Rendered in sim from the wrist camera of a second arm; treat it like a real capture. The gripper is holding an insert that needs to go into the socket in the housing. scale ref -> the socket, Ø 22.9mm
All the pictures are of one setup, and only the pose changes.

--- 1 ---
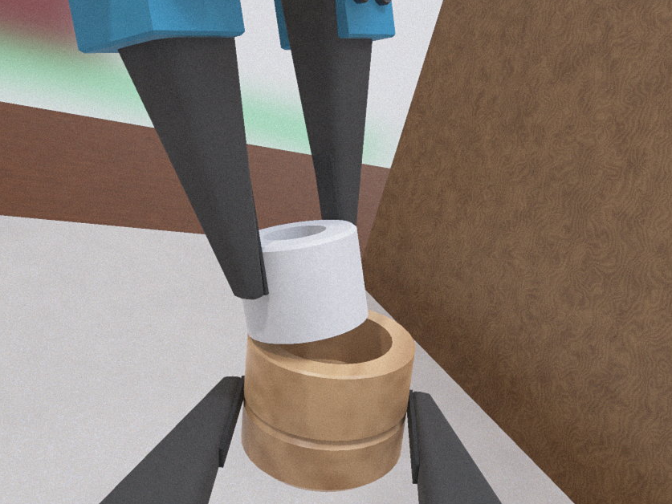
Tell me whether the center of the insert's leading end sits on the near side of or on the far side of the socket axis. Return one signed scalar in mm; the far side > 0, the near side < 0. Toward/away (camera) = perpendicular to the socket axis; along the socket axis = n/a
-2
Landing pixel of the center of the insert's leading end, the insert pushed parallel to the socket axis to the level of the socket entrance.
x=306, y=336

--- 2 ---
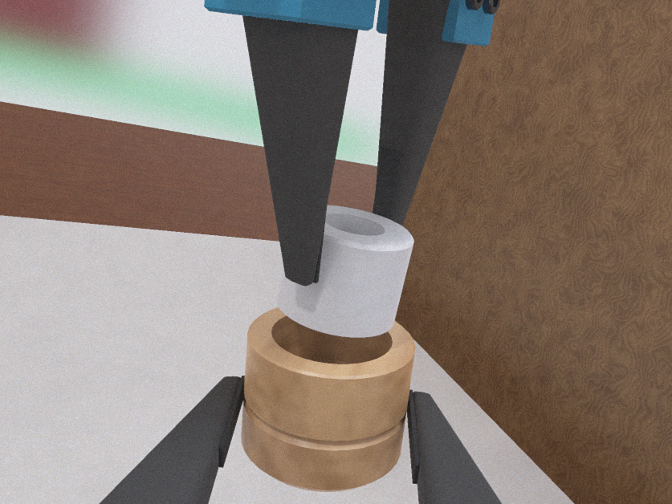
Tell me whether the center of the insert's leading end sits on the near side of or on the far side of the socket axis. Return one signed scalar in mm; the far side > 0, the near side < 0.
0
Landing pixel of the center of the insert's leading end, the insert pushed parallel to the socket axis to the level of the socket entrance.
x=332, y=334

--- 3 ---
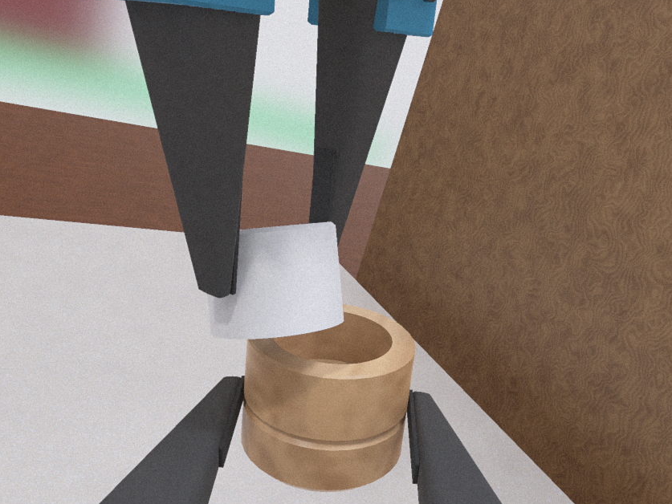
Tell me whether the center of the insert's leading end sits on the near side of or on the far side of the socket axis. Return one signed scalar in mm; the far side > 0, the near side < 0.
-11
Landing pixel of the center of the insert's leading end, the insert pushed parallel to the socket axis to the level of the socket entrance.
x=275, y=358

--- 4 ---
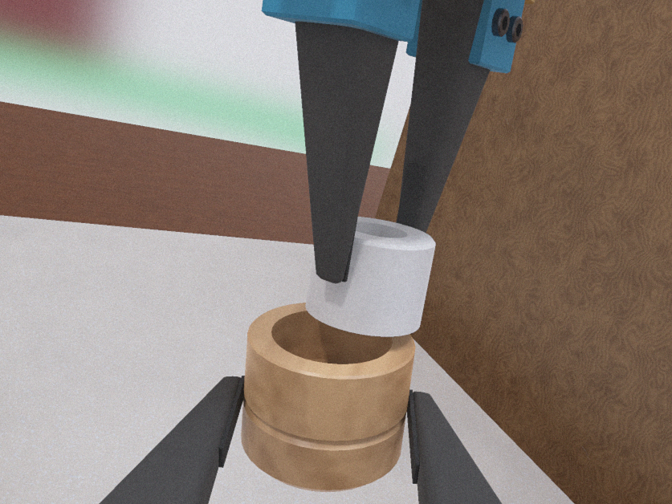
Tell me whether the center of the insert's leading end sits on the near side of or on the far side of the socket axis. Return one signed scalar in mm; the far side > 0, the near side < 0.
4
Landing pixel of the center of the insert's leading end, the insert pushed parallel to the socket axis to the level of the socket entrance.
x=360, y=329

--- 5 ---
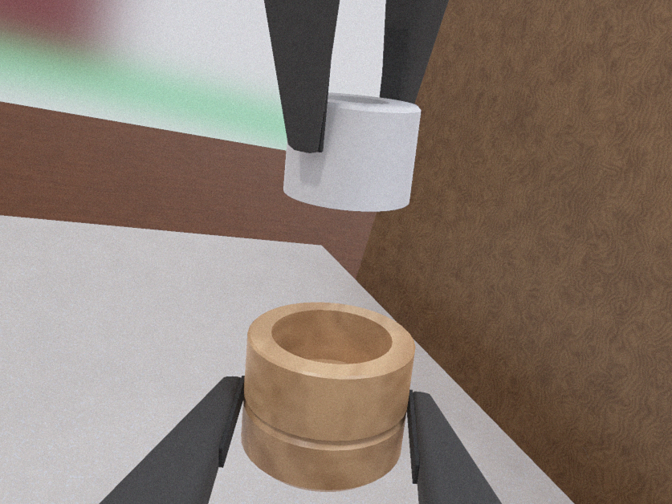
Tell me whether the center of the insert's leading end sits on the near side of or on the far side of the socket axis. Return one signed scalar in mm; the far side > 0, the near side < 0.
0
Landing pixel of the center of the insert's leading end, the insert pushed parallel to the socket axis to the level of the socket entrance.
x=332, y=334

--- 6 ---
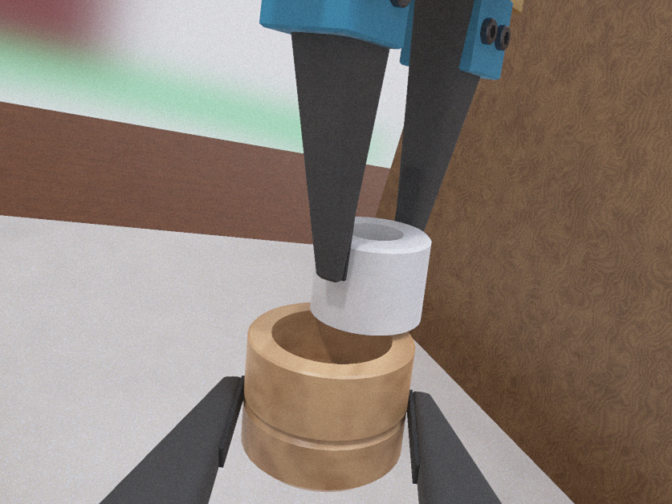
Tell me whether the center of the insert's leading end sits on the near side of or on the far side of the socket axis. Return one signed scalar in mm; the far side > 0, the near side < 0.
9
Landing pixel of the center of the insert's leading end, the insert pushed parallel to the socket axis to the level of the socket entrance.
x=364, y=318

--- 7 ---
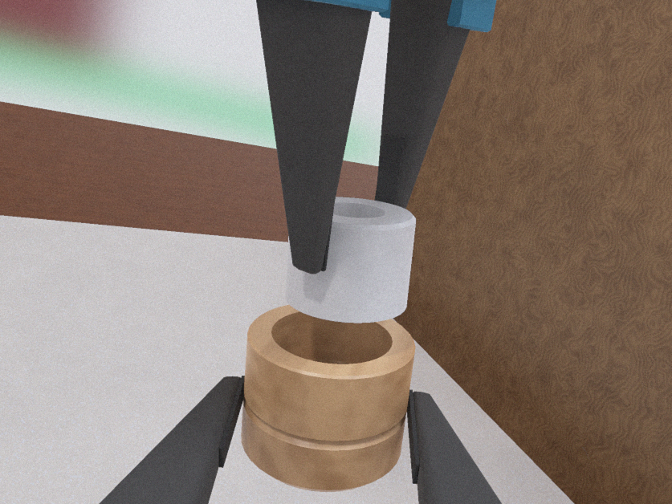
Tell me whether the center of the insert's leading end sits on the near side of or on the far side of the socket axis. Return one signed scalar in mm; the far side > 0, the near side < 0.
-1
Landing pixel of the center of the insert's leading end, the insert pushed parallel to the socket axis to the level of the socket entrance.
x=341, y=338

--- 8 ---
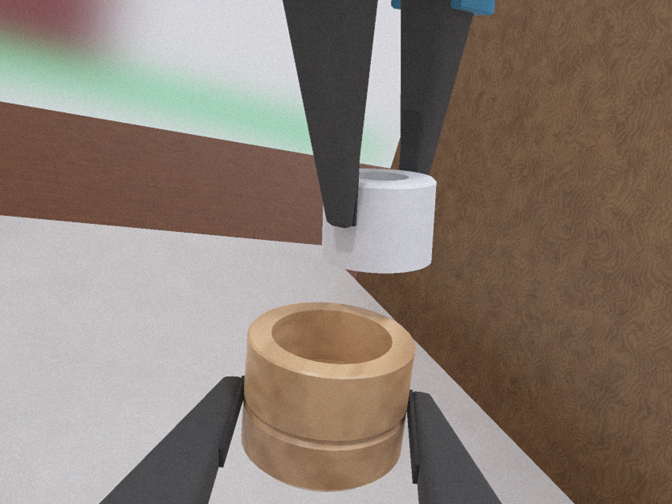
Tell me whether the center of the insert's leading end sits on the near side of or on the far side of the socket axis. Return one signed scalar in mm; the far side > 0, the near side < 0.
14
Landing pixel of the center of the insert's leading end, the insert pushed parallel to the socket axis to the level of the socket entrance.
x=370, y=309
